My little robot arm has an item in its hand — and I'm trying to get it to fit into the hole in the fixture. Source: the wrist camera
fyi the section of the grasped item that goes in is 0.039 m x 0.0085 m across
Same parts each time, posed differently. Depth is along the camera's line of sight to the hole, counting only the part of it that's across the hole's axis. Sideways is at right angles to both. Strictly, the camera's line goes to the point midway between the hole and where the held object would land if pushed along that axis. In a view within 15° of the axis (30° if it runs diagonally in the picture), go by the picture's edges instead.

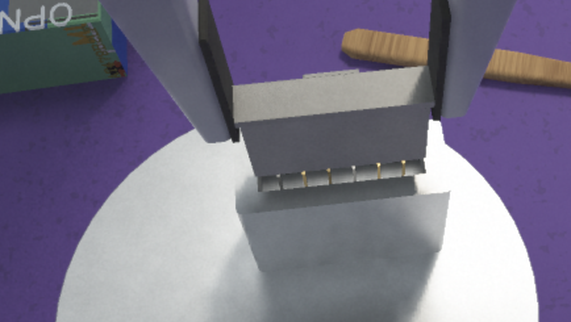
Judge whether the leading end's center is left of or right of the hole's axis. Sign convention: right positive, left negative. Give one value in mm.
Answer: 0
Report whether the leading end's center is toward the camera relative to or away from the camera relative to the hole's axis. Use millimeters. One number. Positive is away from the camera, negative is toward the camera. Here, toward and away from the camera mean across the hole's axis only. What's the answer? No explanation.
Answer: 0
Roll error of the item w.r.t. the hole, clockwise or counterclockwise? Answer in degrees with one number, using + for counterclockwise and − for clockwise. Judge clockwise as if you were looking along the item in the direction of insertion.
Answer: 0
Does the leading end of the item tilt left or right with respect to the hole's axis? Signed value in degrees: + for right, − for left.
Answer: 0

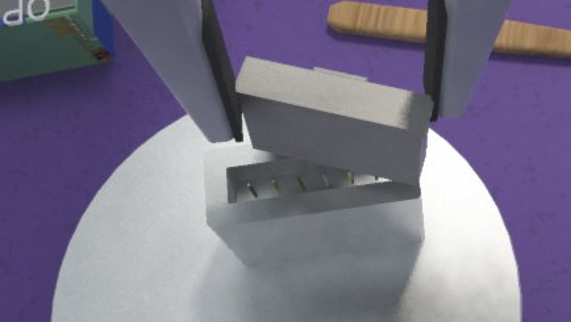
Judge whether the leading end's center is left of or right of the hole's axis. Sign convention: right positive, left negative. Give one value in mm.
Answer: 8
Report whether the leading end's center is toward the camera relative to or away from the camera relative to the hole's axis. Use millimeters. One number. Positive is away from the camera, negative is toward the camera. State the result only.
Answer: 0
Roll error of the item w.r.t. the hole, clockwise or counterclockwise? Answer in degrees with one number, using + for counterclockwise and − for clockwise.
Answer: -21
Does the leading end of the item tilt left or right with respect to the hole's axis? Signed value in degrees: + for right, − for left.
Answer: -6

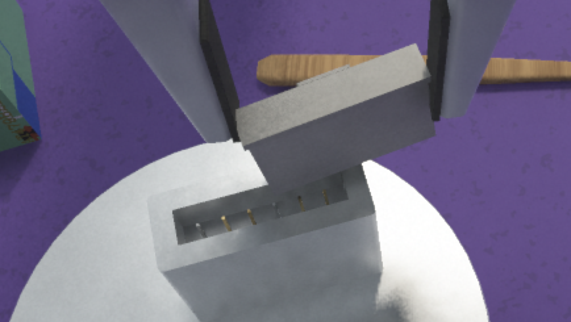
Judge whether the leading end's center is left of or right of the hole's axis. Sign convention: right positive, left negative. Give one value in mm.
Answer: 23
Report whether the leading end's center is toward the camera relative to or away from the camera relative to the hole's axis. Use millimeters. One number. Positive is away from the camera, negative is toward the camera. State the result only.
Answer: 5
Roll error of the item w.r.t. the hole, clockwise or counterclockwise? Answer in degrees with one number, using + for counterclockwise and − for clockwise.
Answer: 4
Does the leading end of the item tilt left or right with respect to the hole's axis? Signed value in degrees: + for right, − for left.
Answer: 5

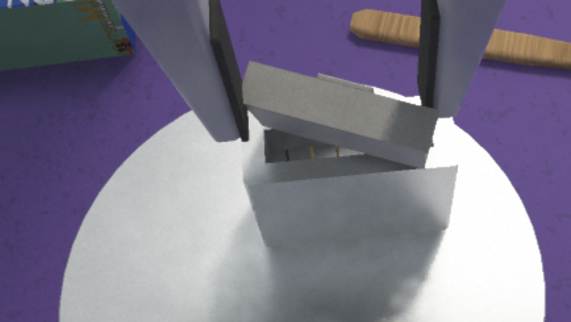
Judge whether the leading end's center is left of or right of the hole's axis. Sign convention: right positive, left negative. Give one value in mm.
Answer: 0
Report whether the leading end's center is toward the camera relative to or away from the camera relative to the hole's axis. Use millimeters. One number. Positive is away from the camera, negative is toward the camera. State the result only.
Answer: 0
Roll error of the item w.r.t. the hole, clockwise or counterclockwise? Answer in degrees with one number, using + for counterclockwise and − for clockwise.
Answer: -22
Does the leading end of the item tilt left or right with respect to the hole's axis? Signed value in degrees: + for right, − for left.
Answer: 4

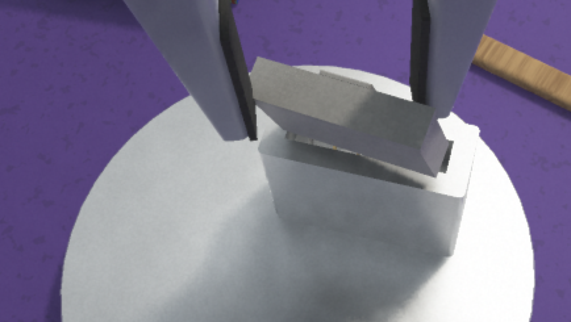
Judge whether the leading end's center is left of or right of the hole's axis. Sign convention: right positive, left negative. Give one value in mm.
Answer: -1
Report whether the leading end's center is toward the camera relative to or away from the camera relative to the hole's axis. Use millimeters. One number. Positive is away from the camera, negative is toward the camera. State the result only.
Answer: -3
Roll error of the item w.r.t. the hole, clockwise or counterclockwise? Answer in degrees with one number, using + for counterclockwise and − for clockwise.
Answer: -8
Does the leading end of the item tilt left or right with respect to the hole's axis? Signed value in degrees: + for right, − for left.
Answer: 13

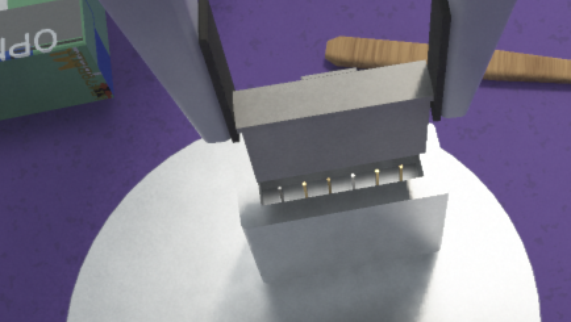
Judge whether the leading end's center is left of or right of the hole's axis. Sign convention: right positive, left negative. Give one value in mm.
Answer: 0
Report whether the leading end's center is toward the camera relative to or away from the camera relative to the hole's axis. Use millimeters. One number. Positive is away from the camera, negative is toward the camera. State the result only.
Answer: 0
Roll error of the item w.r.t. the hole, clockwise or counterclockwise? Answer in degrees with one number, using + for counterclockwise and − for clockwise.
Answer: 0
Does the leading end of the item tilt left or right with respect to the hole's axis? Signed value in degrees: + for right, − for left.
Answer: 0

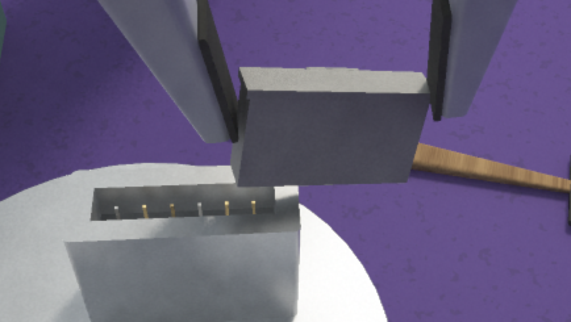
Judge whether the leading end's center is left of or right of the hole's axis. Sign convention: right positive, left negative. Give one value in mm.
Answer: 30
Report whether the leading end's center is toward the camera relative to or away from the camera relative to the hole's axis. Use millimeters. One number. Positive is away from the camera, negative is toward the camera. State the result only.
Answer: 1
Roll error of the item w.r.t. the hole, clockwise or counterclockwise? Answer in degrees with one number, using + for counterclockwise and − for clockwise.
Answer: 9
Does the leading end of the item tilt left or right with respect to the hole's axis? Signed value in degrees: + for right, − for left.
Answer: -9

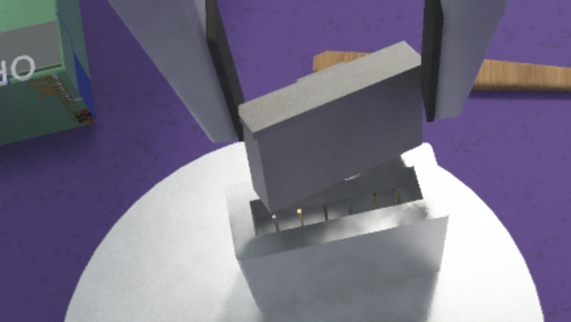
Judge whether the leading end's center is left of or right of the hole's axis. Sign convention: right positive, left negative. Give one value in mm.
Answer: 2
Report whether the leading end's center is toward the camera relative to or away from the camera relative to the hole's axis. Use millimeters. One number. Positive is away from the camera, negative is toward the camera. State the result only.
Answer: 4
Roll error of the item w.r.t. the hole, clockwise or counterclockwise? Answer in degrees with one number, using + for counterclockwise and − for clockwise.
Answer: 19
